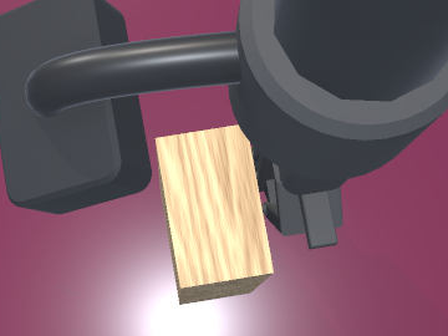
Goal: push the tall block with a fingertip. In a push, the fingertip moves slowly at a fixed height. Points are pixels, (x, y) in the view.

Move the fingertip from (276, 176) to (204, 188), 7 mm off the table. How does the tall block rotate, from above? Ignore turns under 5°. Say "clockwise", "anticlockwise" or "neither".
anticlockwise
